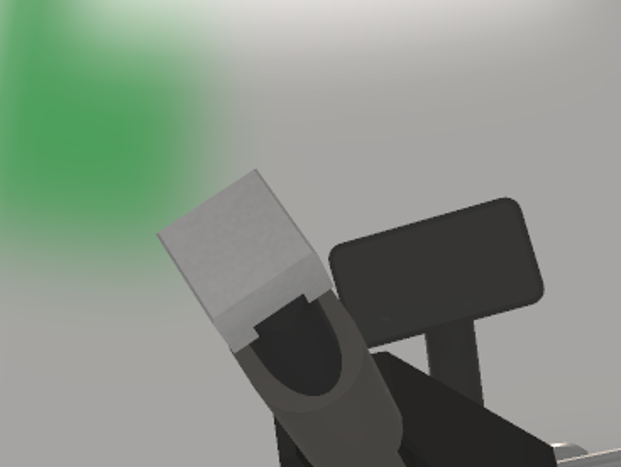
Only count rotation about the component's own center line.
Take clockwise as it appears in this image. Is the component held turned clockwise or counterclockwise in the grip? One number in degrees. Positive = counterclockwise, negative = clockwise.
24

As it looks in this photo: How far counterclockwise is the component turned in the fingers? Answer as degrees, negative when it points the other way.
24

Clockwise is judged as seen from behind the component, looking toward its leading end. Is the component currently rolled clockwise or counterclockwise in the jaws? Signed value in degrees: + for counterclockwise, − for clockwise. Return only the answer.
-24
